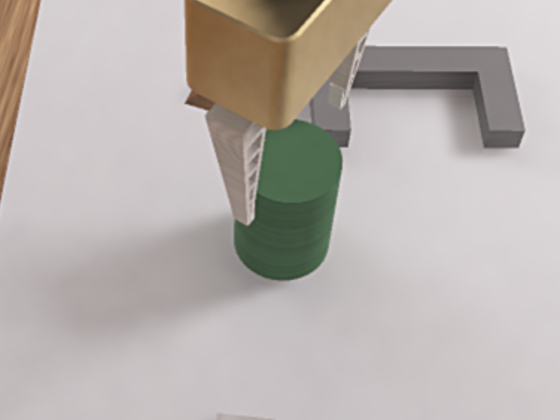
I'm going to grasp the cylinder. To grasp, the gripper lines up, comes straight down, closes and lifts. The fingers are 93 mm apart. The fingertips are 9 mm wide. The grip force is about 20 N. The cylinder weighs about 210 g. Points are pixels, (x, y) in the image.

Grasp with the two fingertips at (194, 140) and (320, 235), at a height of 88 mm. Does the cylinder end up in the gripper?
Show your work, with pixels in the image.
Way in: clear.
Between the pads: nothing. They close 6 mm short of it.
Answer: No
